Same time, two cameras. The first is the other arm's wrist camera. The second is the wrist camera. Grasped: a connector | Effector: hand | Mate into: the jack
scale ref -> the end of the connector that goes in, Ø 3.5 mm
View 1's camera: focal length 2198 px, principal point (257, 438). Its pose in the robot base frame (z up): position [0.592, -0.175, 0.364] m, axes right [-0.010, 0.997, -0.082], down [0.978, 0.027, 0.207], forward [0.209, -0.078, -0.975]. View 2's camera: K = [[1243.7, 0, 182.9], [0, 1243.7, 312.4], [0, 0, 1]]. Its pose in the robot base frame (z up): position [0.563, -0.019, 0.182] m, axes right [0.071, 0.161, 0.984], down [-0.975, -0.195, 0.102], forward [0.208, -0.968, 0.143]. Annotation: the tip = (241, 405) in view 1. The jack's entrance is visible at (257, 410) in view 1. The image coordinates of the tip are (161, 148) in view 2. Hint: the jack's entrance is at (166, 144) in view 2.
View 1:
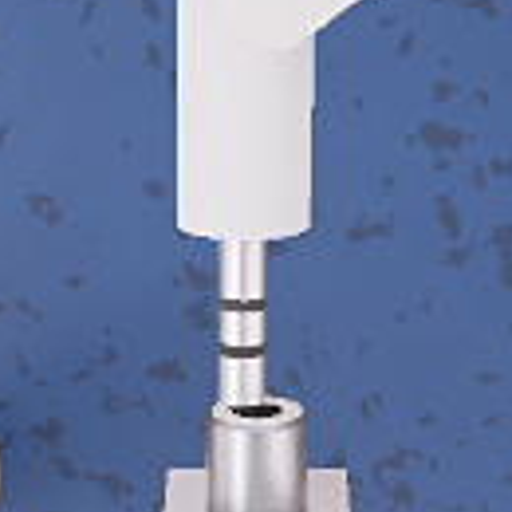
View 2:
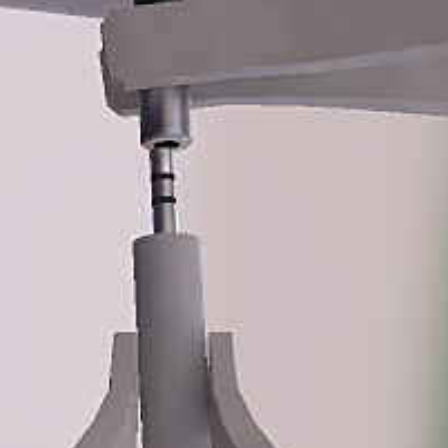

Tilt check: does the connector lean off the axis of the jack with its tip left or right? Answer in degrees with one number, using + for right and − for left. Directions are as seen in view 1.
-1
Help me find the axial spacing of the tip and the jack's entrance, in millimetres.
0 mm
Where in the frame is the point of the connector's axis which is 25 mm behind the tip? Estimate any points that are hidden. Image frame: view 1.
(245, 73)
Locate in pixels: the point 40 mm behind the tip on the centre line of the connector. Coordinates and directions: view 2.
(175, 422)
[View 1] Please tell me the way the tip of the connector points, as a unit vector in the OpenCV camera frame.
[-0.01, 0.94, 0.33]
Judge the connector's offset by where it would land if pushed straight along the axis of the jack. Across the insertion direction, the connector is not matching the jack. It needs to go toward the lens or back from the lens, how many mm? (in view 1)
Toward the lens, 1 mm.
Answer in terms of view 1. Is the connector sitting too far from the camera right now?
Yes
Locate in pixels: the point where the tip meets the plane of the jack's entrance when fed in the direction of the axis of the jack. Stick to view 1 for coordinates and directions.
(241, 407)
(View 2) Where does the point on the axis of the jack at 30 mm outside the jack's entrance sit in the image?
(177, 349)
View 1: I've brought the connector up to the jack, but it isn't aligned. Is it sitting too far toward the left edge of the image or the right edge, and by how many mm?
The left edge, 1 mm
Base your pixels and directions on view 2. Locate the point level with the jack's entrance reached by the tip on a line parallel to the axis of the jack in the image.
(161, 147)
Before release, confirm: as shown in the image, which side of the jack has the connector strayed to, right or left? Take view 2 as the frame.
Left
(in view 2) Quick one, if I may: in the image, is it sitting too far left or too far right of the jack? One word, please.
left
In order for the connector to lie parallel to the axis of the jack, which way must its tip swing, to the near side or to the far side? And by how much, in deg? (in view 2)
near side, 1°
